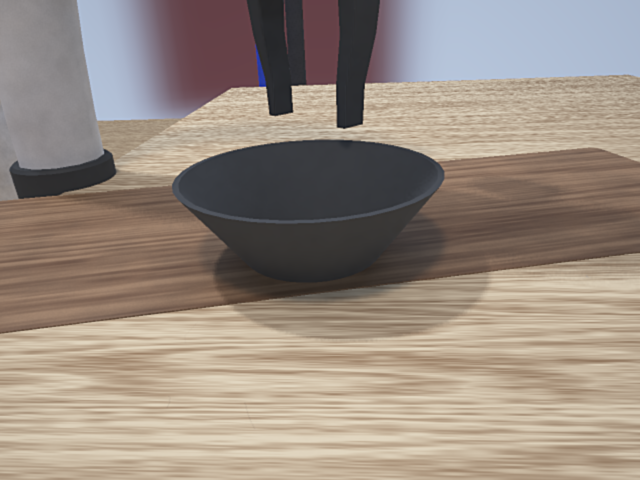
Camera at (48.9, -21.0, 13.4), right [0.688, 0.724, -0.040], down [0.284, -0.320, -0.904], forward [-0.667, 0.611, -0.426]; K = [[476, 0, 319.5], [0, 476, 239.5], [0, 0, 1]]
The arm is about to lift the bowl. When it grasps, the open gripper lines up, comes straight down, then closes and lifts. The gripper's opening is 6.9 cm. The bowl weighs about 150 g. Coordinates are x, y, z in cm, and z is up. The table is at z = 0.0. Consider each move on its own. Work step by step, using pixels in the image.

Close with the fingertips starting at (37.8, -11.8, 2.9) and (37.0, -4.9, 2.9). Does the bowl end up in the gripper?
Open fingertips: (303, 332) and (401, 261)
Their height above the table: 2.9 cm
Way in: a finger hits the bowl at (392, 208).
Answer: No.

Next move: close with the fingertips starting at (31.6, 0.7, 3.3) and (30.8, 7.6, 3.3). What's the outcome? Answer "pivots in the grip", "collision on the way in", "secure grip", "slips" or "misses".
Open fingertips: (387, 195) and (440, 167)
Their height above the table: 3.3 cm
Way in: clear.
The fingers overlap it by 1.8 cm from their tips.
Width at the pads: 2.5 cm
Once gripped, the pads press on it about 25° from head-on.
Weight: about 150 g
Center of mass: (310, 216), 7.0 cm horizontally from the middle of where it's gripped
That's more twist than the pads can resist.
Answer: pivots in the grip
